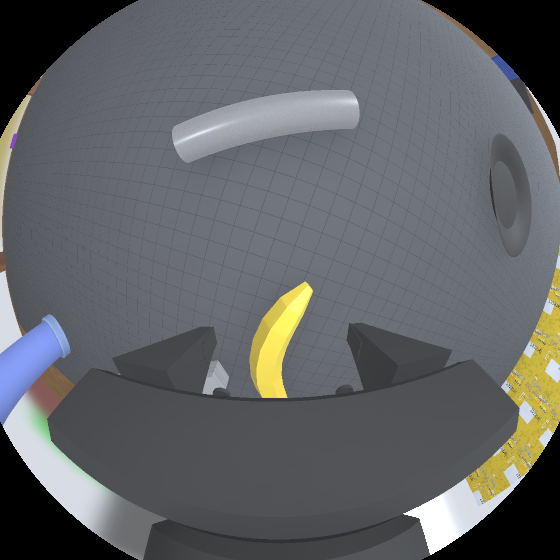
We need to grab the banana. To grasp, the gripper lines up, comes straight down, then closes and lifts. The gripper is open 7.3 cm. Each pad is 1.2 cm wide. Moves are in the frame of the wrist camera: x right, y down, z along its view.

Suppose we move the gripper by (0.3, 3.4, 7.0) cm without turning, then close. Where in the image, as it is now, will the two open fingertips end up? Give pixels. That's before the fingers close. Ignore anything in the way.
(244, 349) and (323, 347)

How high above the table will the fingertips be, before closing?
0.9 cm

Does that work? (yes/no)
yes

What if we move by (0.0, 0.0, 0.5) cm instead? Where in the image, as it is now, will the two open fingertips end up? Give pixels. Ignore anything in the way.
(218, 332) and (344, 329)

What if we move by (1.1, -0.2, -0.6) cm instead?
(231, 336) and (370, 330)
